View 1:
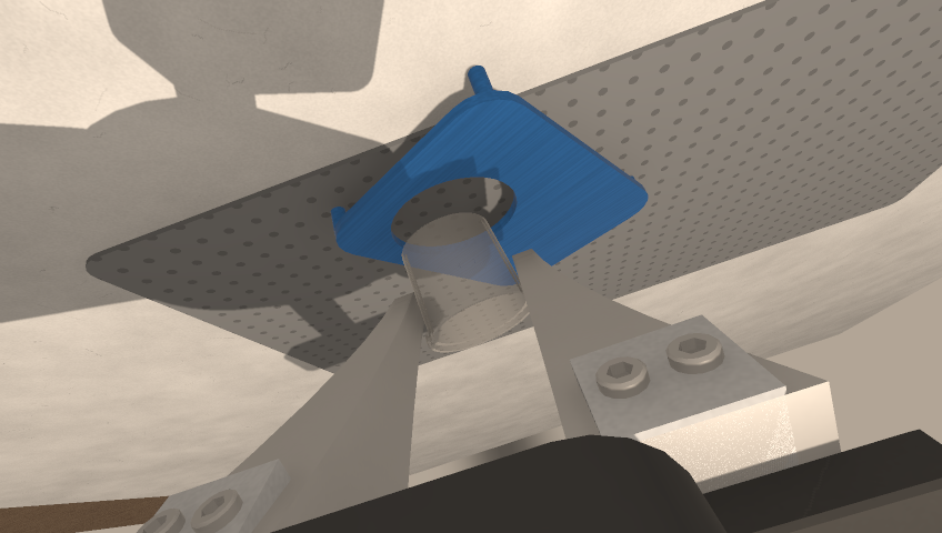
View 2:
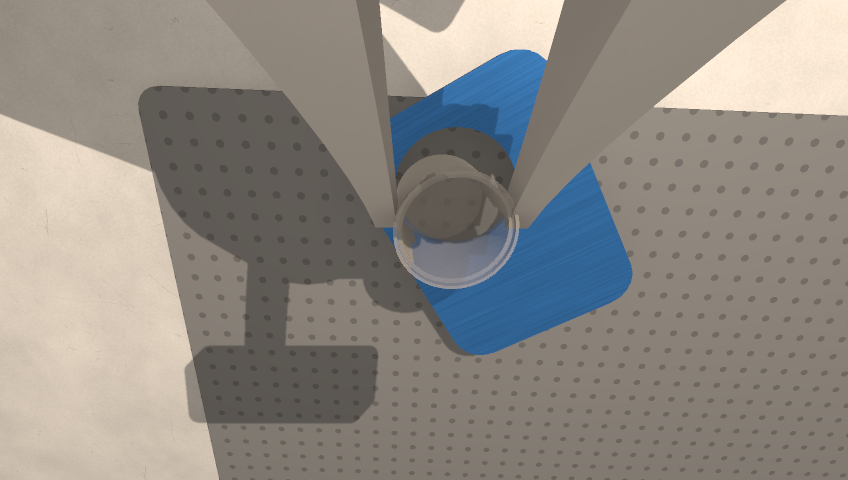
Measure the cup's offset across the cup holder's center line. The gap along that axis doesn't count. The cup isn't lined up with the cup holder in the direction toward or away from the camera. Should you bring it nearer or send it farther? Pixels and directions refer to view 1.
Nearer

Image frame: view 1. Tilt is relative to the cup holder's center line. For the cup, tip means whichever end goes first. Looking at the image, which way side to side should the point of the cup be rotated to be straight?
Right

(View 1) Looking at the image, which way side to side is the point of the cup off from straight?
Left

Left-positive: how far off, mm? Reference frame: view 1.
5.4 mm
